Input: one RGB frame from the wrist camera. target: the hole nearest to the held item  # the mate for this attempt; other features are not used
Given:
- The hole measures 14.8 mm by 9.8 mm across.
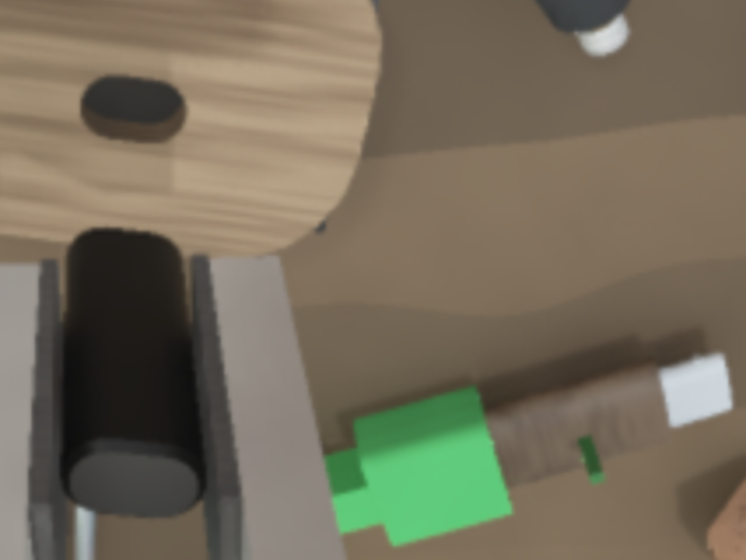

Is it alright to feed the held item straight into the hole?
No. Move the held item 2.0 mm right and 7.8 mm toward the camera. Then guide it straight in.
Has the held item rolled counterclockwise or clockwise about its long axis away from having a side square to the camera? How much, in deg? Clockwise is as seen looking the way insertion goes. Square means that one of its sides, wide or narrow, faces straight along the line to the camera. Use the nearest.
10 degrees clockwise
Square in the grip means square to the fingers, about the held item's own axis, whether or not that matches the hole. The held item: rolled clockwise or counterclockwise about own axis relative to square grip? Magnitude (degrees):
10 degrees clockwise
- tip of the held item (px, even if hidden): [124, 259]
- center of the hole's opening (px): [133, 109]
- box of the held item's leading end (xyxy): [73, 229, 175, 287]
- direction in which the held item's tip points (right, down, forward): [-0.12, -0.40, 0.91]
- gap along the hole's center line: 27.2 mm
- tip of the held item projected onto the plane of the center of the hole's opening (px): [121, 161]
